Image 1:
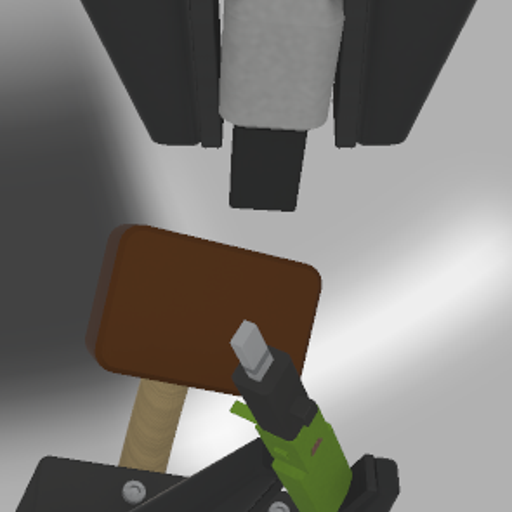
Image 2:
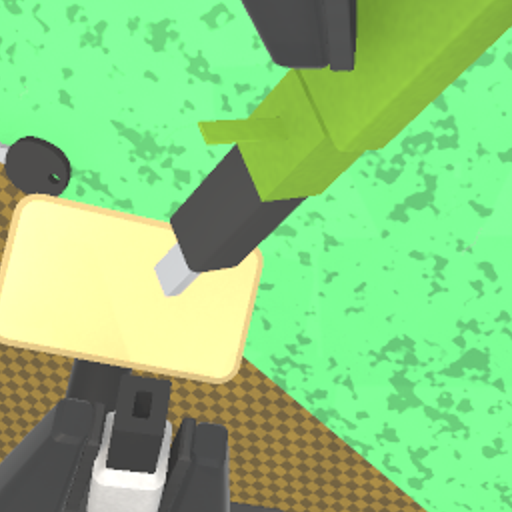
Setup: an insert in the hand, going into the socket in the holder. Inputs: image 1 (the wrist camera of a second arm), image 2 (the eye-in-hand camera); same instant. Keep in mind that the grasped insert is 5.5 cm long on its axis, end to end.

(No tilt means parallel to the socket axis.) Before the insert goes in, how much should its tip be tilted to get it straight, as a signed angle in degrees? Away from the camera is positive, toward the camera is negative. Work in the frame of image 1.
+6°

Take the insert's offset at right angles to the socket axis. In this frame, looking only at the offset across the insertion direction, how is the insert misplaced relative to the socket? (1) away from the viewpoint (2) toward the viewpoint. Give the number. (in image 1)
1

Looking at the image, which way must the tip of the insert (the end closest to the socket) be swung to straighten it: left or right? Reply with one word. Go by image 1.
right
